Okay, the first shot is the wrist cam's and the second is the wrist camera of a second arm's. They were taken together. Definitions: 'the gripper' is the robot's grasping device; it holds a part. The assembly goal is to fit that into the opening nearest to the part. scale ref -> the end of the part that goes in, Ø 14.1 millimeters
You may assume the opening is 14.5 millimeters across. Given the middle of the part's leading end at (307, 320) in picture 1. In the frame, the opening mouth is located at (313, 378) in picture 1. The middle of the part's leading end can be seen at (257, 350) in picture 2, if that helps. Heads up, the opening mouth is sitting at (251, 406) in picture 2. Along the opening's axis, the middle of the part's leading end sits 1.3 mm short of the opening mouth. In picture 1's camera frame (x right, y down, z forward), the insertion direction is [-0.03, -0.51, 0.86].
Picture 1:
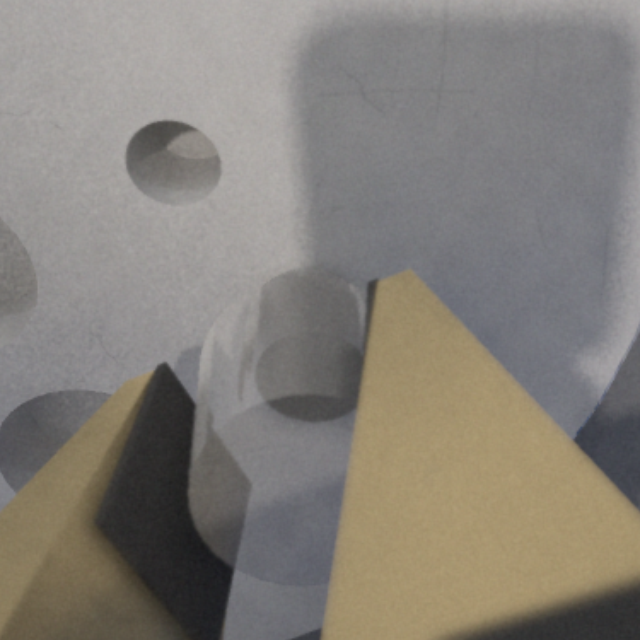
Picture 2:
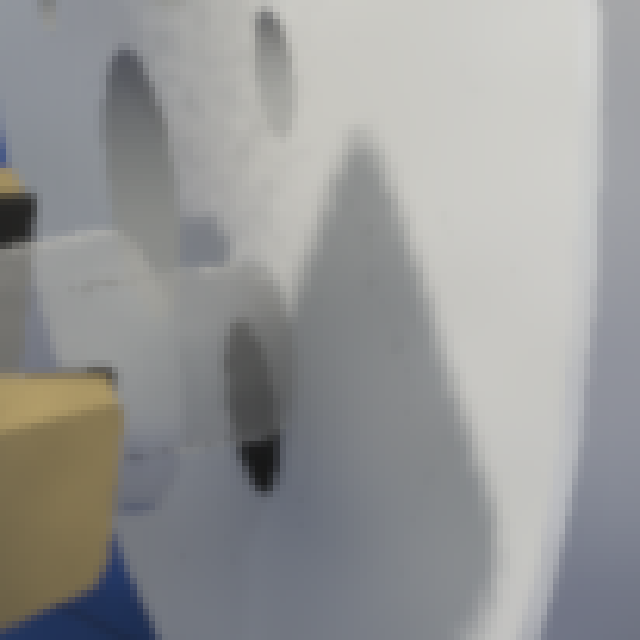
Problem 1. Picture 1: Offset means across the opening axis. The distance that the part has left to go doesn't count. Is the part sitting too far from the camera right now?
No

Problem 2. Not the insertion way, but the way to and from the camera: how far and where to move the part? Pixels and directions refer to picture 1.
9.7 mm farther from the camera

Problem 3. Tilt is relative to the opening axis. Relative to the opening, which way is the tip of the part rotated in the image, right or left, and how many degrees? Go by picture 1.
Left, 3 degrees

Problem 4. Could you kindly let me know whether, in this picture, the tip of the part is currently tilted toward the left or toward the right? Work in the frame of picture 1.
The tip is tilted toward the left.

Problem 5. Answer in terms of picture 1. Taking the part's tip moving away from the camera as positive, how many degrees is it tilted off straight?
9°

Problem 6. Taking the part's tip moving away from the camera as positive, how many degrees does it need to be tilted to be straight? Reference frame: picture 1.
-9°

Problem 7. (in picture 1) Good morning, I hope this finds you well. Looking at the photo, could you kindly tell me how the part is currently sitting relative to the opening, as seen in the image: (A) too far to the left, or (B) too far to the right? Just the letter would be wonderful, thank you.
A

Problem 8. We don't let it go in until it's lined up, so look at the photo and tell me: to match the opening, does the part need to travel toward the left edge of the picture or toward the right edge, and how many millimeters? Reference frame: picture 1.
Toward the right edge, 1.4 mm

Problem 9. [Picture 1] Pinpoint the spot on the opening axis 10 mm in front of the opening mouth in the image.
(308, 434)

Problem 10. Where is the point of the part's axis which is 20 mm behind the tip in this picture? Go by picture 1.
(307, 415)

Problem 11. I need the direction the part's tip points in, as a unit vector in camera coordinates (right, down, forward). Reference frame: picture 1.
[-0.09, -0.37, 0.92]

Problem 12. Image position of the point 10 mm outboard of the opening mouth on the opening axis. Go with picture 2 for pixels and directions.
(134, 424)

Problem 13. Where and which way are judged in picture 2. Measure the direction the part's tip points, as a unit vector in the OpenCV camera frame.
[0.92, -0.10, 0.39]

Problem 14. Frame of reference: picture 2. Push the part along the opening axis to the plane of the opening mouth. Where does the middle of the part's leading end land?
(272, 348)

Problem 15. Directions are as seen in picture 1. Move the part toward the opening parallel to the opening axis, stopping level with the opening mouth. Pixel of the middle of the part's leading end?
(308, 314)
